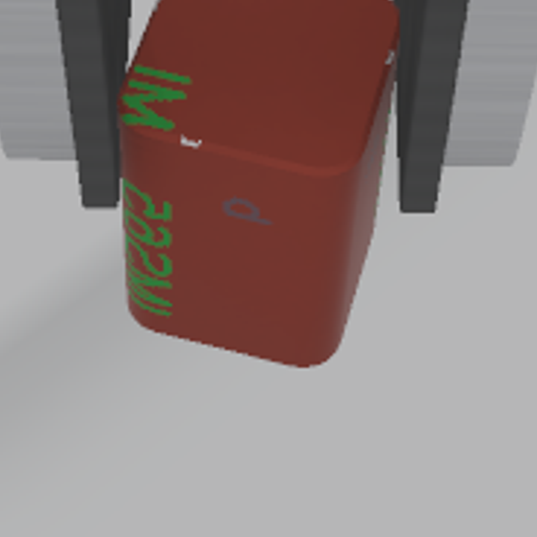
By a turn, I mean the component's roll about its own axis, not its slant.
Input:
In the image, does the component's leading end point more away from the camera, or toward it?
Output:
Away
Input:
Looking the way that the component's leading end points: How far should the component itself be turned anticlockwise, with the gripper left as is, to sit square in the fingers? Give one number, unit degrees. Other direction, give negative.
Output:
+15
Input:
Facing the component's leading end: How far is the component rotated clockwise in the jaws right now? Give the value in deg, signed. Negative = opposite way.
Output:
-15
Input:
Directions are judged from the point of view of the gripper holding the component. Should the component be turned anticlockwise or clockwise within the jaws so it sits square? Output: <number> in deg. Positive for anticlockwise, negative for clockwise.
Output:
+15
